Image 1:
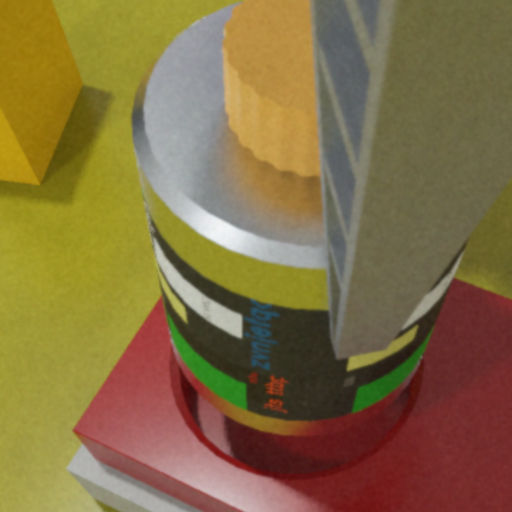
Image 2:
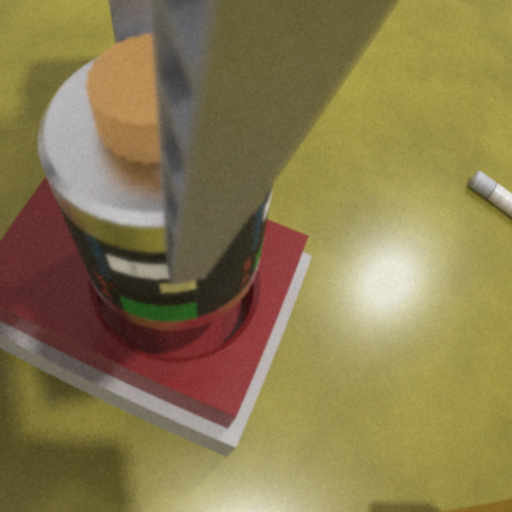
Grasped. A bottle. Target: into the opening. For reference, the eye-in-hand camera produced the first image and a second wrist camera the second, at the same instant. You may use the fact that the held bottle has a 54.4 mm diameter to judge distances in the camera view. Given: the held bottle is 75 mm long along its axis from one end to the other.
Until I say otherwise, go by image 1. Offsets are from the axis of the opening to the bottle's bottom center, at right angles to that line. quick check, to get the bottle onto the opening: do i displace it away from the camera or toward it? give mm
away from the camera, 0.7 mm
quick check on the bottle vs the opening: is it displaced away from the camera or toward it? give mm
toward the camera, 0.7 mm
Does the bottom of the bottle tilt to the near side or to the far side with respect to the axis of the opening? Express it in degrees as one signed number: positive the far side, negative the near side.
-0.8
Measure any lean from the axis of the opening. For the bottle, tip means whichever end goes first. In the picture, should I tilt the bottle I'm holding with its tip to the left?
No
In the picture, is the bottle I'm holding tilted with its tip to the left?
Yes
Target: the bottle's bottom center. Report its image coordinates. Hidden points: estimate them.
(298, 319)
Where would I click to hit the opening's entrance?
(296, 355)
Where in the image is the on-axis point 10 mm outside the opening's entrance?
(294, 335)
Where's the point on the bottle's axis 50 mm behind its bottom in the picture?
(313, 165)
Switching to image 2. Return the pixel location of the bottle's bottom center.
(173, 251)
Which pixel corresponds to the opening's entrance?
(175, 279)
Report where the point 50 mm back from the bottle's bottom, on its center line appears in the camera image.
(161, 152)
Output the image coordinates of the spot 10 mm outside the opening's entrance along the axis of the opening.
(176, 266)
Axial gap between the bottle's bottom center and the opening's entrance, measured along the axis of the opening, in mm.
18.9 mm
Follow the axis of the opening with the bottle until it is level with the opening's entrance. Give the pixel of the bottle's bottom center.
(171, 278)
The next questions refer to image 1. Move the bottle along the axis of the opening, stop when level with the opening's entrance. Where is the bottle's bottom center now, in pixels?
(301, 357)
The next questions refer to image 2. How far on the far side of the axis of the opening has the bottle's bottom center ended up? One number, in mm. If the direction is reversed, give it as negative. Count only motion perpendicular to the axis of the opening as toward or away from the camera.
0.5
